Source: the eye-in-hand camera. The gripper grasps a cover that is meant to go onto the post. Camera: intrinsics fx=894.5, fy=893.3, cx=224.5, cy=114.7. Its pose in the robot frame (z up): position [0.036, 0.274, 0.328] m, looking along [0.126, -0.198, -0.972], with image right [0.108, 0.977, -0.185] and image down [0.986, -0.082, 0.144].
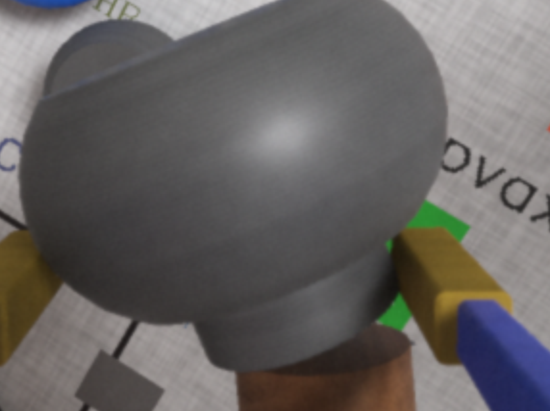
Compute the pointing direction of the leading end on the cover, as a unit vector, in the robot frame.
[0.96, 0.27, -0.05]

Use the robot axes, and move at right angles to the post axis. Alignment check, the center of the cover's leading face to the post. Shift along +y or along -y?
+y

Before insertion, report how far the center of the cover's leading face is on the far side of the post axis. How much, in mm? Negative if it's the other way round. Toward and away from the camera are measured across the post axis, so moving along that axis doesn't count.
-0.5

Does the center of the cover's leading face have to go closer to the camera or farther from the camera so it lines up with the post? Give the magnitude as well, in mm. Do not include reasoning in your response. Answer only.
0.5 mm farther

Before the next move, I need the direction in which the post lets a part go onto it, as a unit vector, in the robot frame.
[1.00, 0.00, 0.08]

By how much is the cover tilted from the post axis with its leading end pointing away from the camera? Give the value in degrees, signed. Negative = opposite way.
6

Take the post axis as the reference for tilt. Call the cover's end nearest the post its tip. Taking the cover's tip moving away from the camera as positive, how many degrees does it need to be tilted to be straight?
-6°
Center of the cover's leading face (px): [302, 317]
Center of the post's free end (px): [320, 345]
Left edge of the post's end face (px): [233, 351]
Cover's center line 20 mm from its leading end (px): [247, 183]
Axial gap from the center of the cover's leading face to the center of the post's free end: 4.2 mm
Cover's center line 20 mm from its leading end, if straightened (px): [289, 170]
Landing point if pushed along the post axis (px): [305, 347]
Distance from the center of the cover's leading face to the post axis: 2.2 mm
